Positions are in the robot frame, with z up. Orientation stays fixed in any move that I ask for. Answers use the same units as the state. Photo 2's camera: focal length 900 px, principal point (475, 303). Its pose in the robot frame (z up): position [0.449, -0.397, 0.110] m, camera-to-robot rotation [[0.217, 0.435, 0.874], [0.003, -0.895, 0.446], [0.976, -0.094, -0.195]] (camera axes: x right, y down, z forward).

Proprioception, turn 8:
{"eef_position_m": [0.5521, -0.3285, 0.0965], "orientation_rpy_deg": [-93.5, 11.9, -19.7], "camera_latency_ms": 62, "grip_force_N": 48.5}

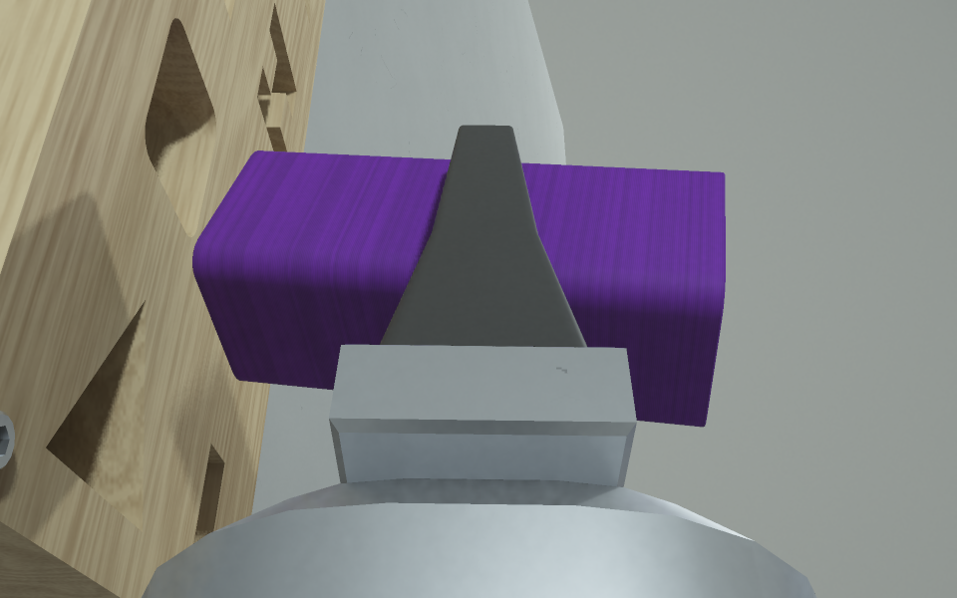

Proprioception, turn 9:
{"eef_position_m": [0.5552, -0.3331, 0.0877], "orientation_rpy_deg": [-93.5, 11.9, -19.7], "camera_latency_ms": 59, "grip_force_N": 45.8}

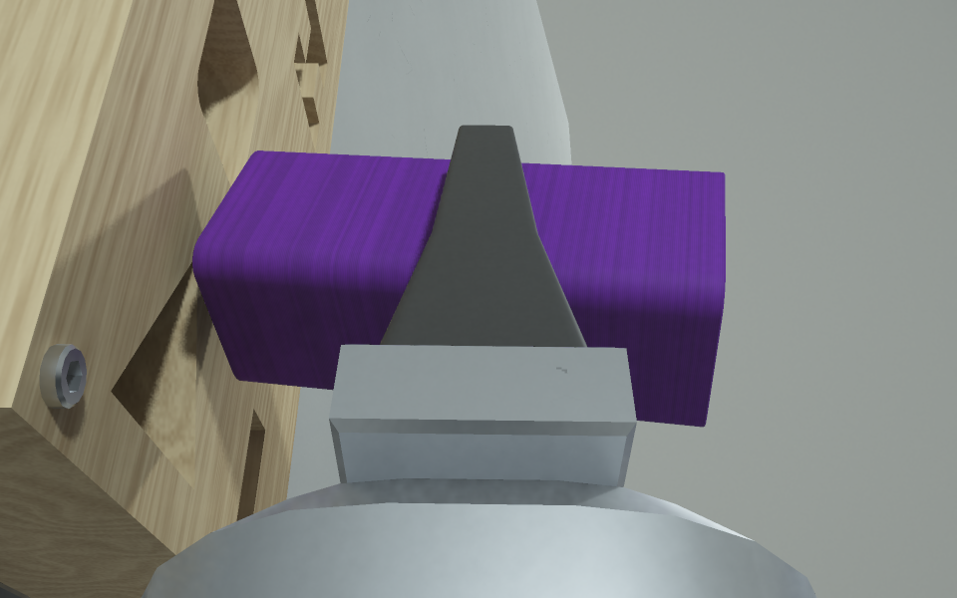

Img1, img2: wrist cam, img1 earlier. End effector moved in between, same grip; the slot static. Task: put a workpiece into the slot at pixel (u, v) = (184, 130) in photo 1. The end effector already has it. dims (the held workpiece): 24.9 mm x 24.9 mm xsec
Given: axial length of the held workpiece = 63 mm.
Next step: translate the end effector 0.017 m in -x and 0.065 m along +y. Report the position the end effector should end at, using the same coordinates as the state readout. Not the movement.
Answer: [0.5382, -0.2681, 0.0877]
